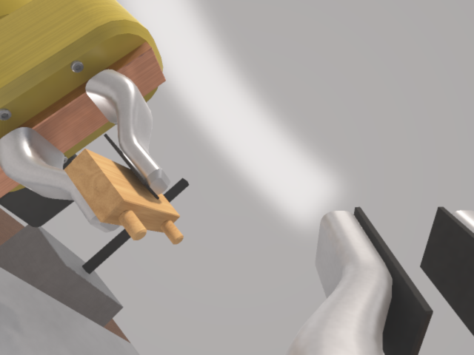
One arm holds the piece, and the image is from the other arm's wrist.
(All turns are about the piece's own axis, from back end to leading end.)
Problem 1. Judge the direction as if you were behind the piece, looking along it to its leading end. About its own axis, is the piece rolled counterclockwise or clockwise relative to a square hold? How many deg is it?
Clockwise, 14°

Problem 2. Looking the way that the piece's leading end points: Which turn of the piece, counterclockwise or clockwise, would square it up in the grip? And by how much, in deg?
Counterclockwise, 14°

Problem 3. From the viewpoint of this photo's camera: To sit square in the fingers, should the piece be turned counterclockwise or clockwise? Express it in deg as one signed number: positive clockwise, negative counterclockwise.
14
